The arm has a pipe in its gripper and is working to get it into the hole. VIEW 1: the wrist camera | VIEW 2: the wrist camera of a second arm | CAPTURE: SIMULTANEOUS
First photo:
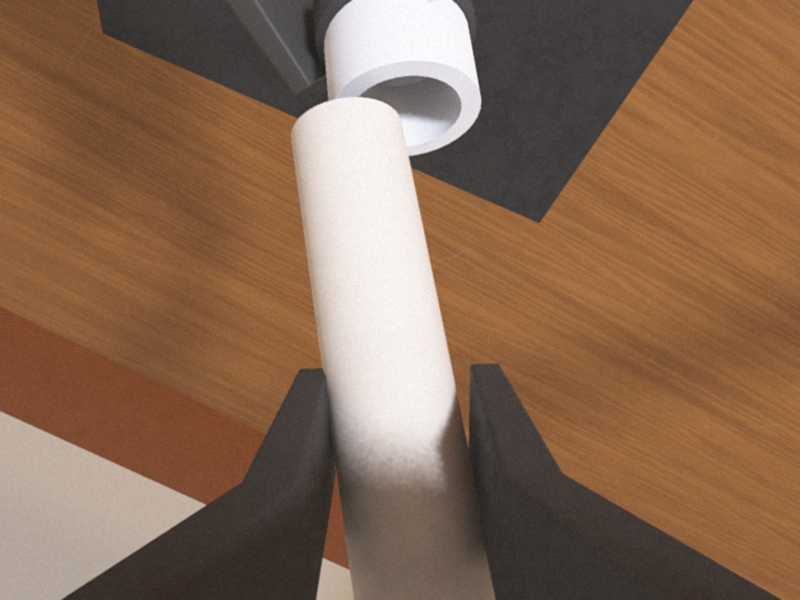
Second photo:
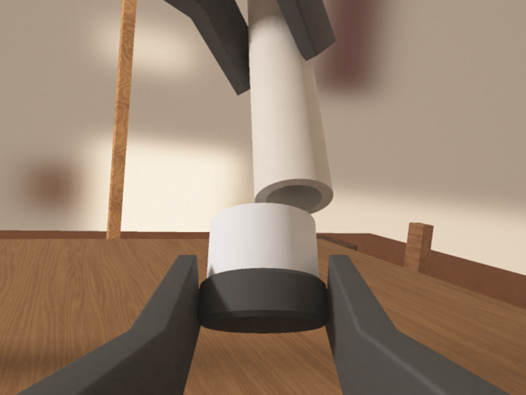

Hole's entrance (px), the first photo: (405,114)
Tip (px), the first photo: (347,133)
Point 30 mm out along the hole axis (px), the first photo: (426,277)
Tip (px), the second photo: (293,199)
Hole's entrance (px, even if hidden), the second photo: (263,225)
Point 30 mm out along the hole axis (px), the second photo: (263,127)
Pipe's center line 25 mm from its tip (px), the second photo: (286,118)
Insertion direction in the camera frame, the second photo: [0.00, 0.89, -0.45]
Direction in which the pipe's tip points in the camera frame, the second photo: [0.04, 0.87, -0.49]
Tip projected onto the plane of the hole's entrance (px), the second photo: (294,213)
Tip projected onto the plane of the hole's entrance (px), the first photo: (345,116)
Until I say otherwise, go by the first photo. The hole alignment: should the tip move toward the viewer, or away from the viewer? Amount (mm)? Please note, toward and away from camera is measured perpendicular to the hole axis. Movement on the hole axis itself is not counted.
1.4 mm away
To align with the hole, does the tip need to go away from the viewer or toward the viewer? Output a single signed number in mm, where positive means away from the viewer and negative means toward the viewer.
1.4
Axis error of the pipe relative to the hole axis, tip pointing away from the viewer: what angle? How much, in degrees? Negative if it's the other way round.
-1
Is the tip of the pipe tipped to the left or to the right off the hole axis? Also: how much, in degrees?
4 degrees left
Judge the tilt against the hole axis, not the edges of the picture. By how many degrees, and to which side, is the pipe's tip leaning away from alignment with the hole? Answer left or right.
4 degrees, left
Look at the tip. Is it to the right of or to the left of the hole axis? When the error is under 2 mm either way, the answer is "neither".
Left
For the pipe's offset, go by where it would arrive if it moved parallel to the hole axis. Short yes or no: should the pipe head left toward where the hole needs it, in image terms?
No
